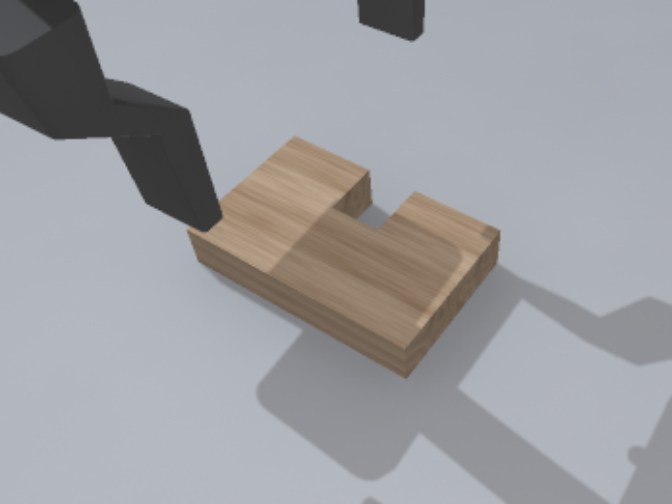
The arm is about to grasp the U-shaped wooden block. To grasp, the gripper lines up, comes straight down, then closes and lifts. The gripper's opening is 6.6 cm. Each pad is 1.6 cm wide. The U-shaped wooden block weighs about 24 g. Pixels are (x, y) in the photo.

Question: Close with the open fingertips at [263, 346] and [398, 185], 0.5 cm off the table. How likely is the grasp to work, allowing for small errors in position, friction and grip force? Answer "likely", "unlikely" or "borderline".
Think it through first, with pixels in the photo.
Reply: Way in: clear.
The fingers overlap it by 0.8 cm from their tips.
Width at the pads: 4.6 cm
Once gripped, the pads press on it head-on.
Weight: about 24 g
Center of mass: [342, 249], 0.4 cm horizontally from the middle of where it's gripped
The pads can hold that.
Answer: likely
